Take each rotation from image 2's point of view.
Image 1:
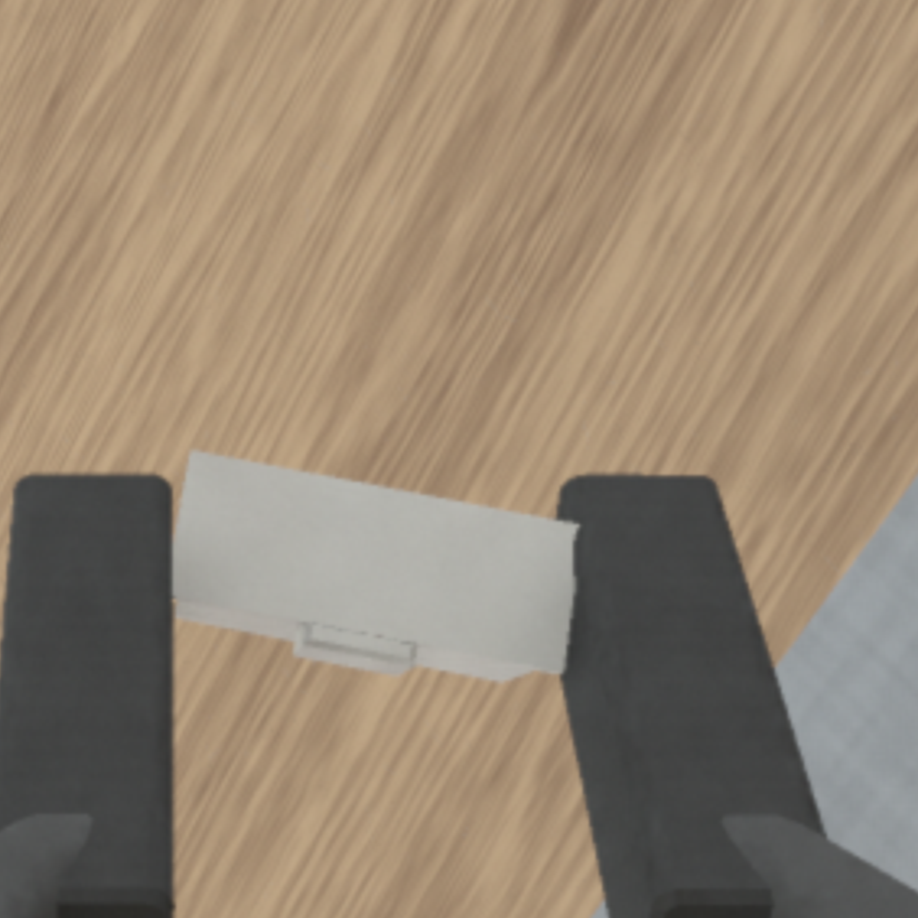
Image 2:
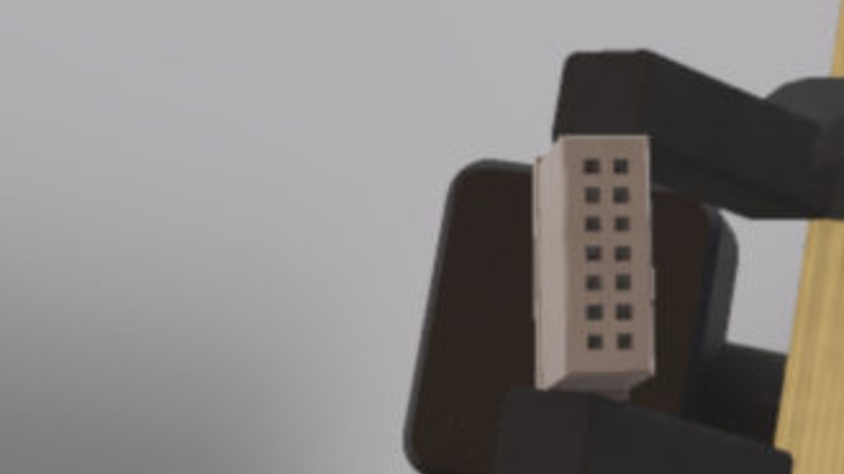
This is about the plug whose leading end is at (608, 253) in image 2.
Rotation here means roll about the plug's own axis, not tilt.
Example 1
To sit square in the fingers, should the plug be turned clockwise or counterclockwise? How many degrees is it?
11° clockwise
